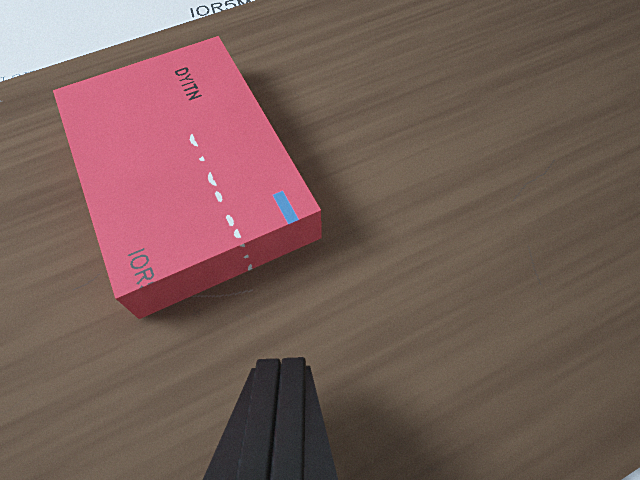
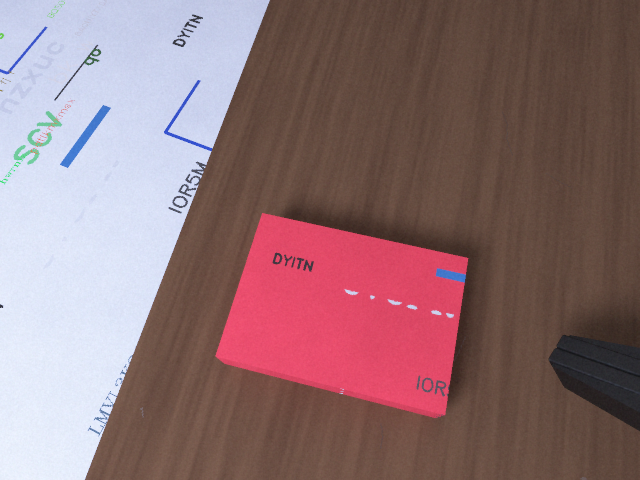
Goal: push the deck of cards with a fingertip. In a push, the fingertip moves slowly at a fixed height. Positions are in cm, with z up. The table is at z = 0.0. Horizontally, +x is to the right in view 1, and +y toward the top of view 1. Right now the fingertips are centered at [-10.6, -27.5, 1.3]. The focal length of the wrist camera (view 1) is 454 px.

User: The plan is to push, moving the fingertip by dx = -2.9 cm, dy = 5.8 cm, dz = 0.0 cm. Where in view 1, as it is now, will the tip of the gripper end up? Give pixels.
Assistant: [198, 196]

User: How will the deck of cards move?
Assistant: It slides along with almost no turn.

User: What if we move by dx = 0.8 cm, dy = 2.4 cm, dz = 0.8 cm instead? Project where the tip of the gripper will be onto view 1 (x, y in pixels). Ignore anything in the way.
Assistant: [315, 286]

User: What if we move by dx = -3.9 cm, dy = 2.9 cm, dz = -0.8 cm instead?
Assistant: [160, 292]

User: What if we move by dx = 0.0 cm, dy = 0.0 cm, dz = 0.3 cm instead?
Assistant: [282, 386]
